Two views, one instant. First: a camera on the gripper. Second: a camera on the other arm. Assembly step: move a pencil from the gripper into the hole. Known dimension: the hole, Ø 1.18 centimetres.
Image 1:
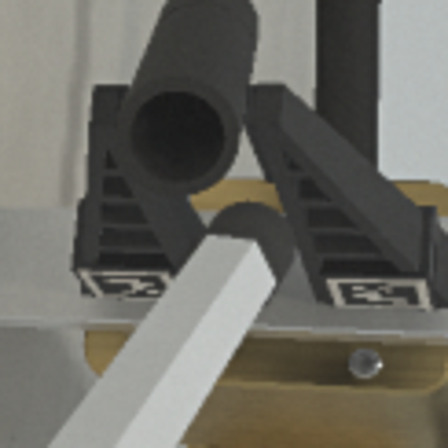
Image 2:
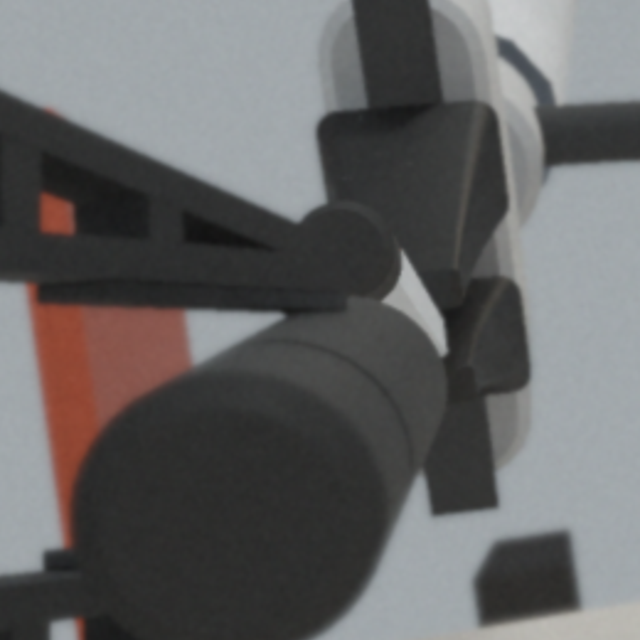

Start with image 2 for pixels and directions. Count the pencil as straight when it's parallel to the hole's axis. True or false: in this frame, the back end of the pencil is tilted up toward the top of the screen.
False
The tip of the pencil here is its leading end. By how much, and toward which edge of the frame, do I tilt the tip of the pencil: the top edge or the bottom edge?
10° toward the bottom edge
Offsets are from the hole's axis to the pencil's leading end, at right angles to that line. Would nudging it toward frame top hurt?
Yes
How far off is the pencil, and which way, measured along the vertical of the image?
10.5 mm toward the top
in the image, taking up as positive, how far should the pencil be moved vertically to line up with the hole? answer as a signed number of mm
-10.5 mm
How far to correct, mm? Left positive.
-3.3 mm
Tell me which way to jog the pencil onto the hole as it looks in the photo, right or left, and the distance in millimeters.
Right, 3.3 millimeters
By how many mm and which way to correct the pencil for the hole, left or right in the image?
3.3 mm right
